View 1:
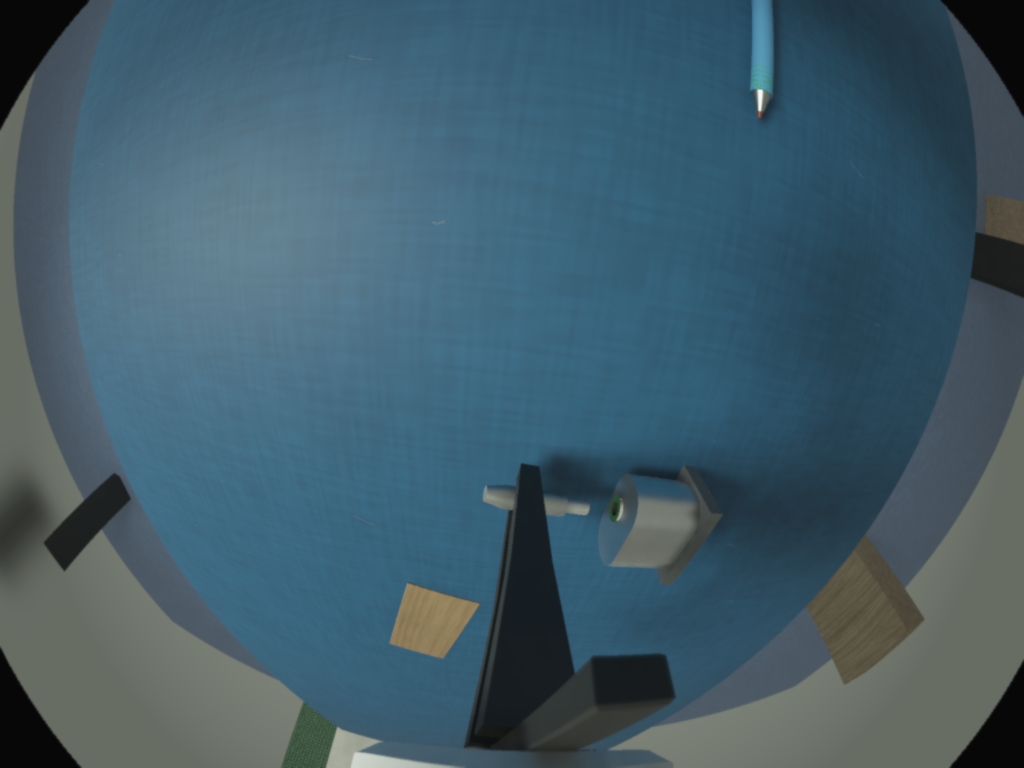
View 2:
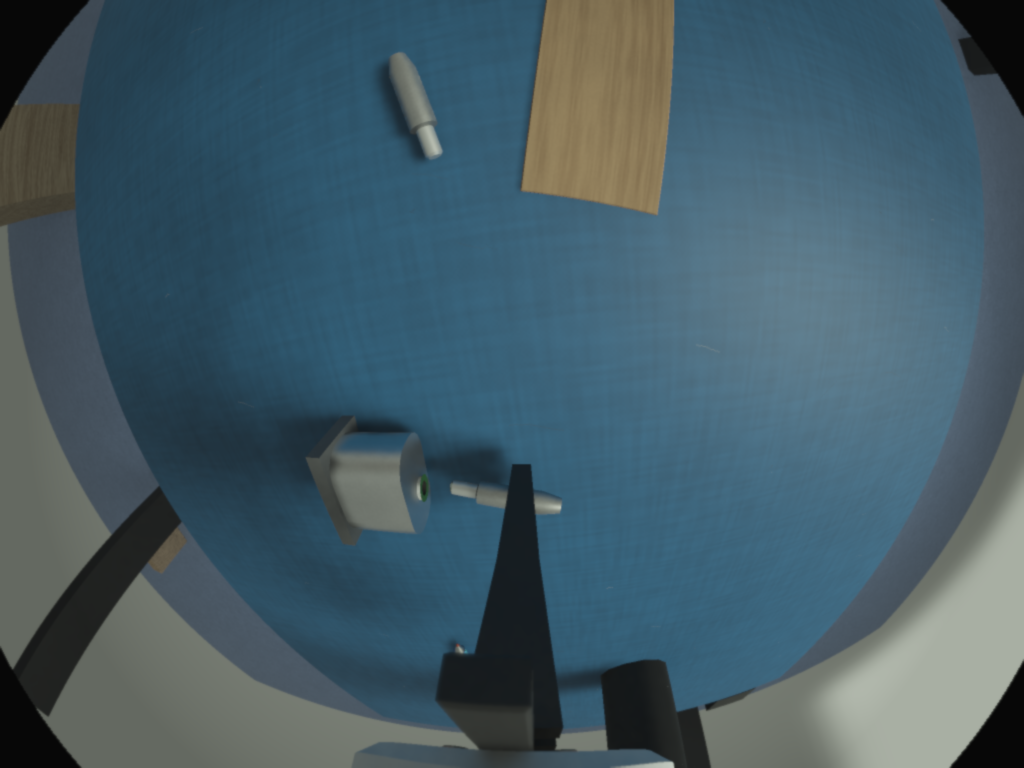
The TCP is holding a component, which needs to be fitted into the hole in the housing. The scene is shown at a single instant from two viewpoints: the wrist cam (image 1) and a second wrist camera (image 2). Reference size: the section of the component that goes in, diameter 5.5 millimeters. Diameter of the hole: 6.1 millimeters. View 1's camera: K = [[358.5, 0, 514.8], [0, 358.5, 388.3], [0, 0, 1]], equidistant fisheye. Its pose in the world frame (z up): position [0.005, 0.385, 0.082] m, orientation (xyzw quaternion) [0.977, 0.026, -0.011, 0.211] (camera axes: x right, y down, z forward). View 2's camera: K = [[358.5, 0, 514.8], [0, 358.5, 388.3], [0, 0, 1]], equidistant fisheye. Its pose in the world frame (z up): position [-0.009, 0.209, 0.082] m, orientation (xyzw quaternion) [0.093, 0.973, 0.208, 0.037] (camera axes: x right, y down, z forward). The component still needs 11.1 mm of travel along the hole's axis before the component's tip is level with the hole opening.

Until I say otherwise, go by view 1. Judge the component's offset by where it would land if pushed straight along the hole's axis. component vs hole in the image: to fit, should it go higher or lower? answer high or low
high
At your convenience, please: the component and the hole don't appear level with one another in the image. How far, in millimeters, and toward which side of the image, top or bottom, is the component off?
Toward the bottom, 1.2 mm
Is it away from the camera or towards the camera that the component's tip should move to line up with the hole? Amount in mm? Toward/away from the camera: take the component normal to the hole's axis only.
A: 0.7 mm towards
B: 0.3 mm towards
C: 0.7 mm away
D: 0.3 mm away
A
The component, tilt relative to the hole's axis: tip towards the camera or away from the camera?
away
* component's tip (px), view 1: (587, 508)
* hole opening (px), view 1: (615, 508)
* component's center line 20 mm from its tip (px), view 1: (540, 502)
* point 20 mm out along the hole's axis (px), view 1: (567, 502)
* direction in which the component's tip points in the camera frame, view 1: [0.95, 0.23, 0.23]
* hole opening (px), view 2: (424, 488)
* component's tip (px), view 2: (451, 486)
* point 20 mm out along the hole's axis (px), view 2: (475, 489)
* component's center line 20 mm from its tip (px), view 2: (503, 496)
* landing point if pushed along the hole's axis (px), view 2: (423, 485)
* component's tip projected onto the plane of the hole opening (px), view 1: (613, 511)
